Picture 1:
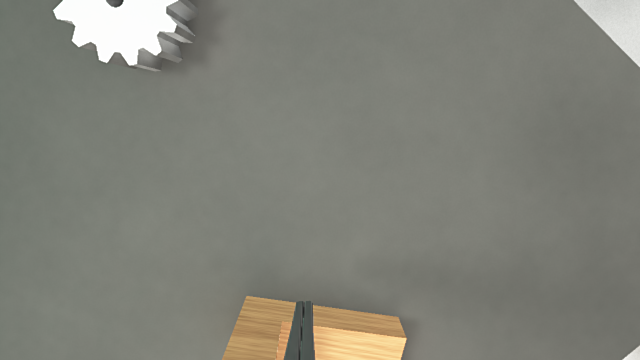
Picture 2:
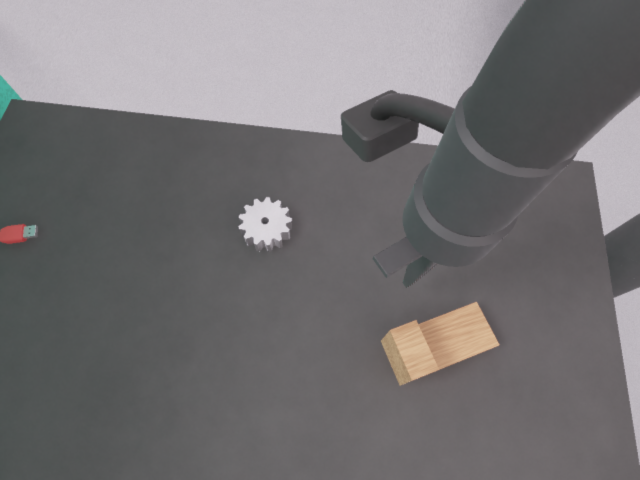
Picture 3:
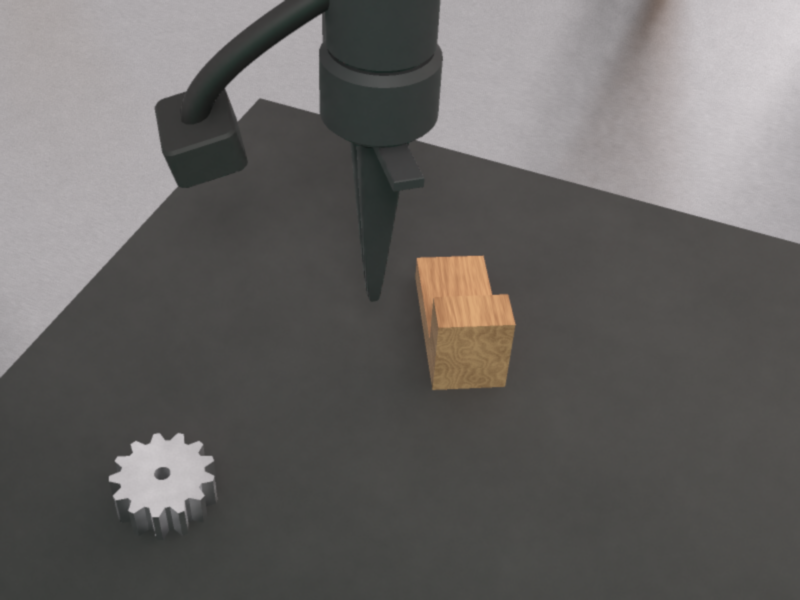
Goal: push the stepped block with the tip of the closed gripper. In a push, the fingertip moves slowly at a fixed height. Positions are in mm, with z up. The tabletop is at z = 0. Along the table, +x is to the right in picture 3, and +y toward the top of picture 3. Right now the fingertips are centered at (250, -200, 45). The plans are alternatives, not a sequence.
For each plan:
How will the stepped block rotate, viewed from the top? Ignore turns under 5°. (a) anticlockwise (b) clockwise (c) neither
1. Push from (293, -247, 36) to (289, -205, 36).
b
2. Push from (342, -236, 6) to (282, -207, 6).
b
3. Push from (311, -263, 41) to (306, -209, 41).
c
